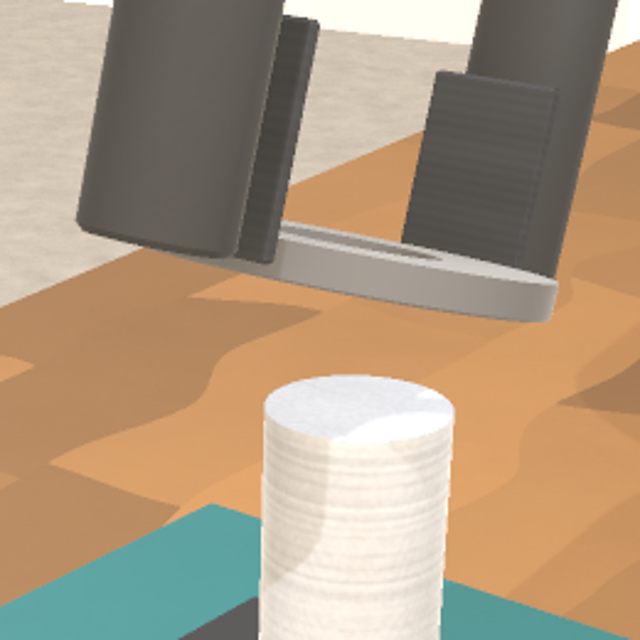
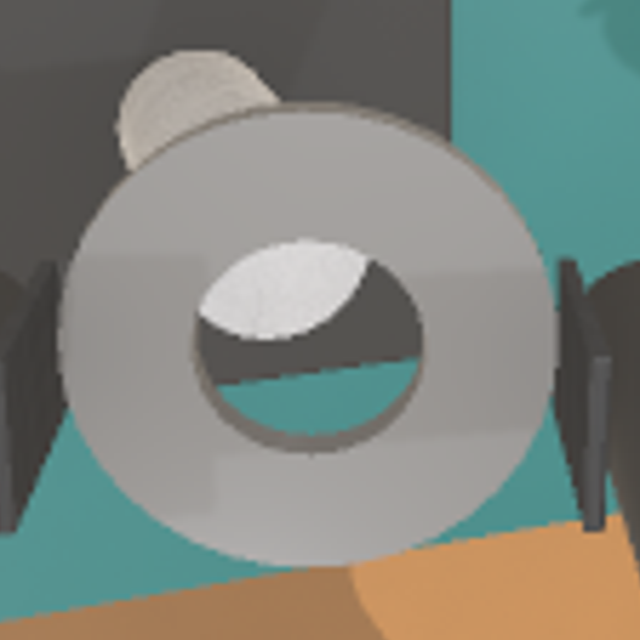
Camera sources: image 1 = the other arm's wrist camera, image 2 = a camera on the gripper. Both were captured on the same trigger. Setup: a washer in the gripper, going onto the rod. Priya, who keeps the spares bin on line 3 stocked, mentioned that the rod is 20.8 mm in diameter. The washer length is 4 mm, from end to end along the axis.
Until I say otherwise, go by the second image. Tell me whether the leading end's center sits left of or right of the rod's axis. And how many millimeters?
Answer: Right, 0.2 mm
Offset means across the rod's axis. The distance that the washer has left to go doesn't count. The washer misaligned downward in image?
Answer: Yes
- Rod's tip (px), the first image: (358,407)
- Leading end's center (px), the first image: (335,277)
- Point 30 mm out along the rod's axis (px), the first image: (371,135)
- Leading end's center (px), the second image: (310,332)
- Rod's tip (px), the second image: (275,247)
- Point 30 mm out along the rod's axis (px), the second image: (351,366)
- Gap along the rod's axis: 14.1 mm
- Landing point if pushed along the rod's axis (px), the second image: (278,280)
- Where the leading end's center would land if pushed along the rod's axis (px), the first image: (330,400)
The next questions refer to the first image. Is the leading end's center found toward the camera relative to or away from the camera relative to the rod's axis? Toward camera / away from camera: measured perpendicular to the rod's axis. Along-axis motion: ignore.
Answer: Away
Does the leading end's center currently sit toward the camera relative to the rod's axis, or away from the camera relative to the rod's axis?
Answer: Away
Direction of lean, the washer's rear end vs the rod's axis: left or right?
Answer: Right
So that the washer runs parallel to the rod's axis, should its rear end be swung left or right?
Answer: Left
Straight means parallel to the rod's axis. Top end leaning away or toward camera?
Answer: away
